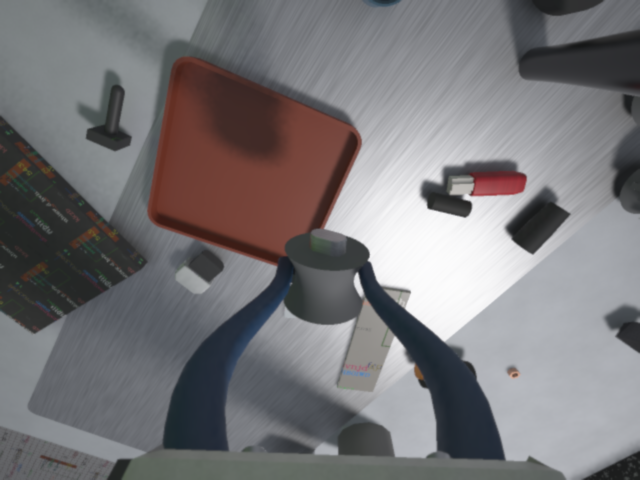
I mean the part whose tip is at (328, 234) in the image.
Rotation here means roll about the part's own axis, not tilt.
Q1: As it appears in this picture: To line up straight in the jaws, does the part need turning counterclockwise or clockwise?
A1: Counterclockwise
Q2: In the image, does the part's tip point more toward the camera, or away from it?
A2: Toward
